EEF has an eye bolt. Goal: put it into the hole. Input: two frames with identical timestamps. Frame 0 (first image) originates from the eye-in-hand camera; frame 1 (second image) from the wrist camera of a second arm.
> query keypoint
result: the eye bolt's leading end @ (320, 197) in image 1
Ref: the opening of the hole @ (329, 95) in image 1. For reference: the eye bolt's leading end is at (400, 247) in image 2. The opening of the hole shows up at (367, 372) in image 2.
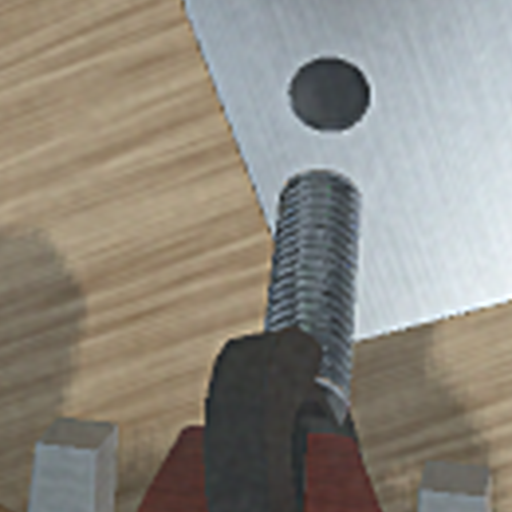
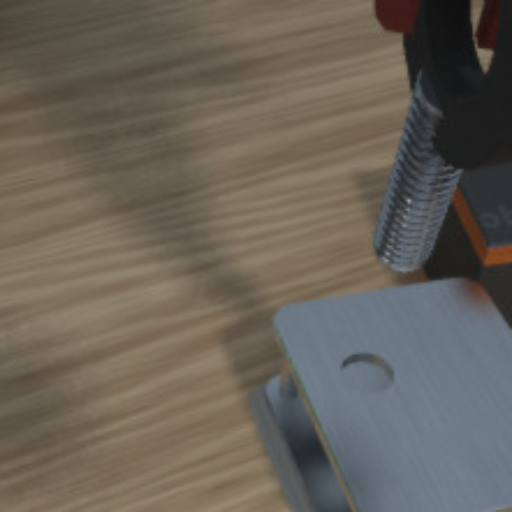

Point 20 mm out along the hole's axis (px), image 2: (388, 293)
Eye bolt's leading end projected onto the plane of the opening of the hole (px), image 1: (329, 95)
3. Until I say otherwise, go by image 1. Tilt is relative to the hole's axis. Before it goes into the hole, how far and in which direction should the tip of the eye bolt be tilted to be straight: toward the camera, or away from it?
17° away from the camera
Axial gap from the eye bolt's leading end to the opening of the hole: 29.5 mm
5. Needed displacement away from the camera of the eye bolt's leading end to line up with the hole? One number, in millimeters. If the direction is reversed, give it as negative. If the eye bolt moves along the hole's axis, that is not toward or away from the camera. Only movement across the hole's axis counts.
0.0
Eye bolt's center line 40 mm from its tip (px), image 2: (479, 13)
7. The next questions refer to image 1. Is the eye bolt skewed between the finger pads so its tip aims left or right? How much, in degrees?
Right, 2°
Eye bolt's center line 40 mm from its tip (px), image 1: (295, 481)
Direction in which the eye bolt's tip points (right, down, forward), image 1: [0.07, -0.61, 0.79]
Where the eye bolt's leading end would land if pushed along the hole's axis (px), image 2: (367, 372)
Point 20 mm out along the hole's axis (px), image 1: (323, 161)
